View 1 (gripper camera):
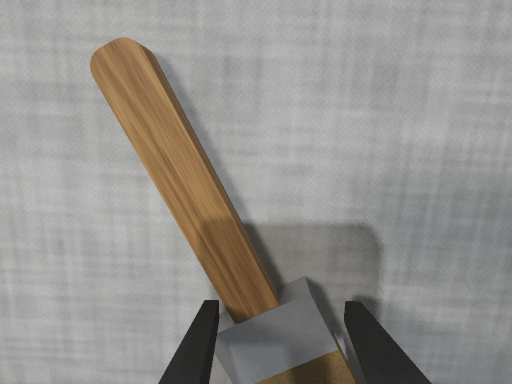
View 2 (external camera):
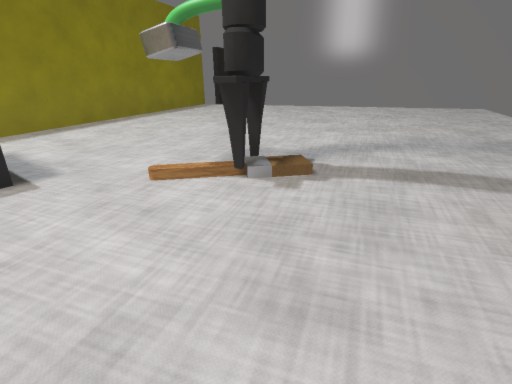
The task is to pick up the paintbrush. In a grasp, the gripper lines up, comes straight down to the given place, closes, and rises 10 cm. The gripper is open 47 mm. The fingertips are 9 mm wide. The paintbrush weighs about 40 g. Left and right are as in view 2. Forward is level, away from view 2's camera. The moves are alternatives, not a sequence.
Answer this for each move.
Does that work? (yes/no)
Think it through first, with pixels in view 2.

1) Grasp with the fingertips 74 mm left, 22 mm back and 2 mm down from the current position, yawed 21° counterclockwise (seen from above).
Open fingertips: (181, 164) and (173, 177)
Their height above the table: 7 mm
Way in: clear.
The fingers overlap it by 5 mm from their tips.
Width at the pads: 18 mm
Once gripped, the pads press on it about 5° from head-on.
Weight: about 40 g
Center of mass: (245, 167), 72 mm horizontally from the middle of where it's gripped
The pads can hold that.
Answer: yes

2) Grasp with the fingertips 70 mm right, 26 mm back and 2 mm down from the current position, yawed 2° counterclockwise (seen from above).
Open fingertips: (310, 176) and (314, 163)
Their height above the table: 8 mm
Way in: clear.
The fingers overlap it by 4 mm from their tips.
They meet a corner or a slope.
That's too steep for friction to hold.
Answer: no

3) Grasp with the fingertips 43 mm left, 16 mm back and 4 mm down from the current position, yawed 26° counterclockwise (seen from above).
Open fingertips: (207, 164) and (207, 176)
Their height above the table: 6 mm
Way in: clear.
The fingers overlap it by 6 mm from their tips.
Width at the pads: 17 mm
Once gripped, the pads press on it head-on.
Weight: about 40 g
Center of mass: (245, 167), 41 mm horizontally from the middle of where it's gripped
The pads can hold that.
Answer: yes
